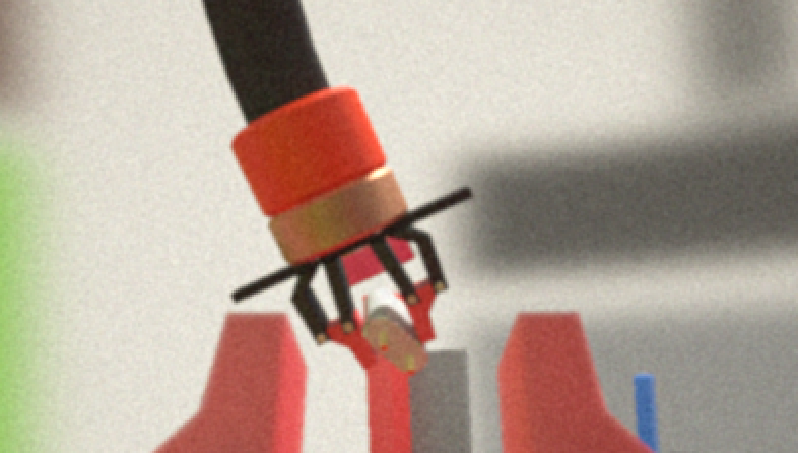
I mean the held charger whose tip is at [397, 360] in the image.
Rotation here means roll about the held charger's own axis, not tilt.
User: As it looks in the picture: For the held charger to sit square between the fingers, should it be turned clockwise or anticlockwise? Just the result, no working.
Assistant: clockwise

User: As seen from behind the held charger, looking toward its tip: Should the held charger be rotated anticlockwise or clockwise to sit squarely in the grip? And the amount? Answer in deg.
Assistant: 22 degrees anticlockwise

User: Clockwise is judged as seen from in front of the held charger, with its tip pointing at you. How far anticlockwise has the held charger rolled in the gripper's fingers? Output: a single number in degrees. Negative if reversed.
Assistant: 22

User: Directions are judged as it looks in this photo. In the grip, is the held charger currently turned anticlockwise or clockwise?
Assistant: anticlockwise

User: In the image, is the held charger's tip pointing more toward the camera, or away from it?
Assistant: toward
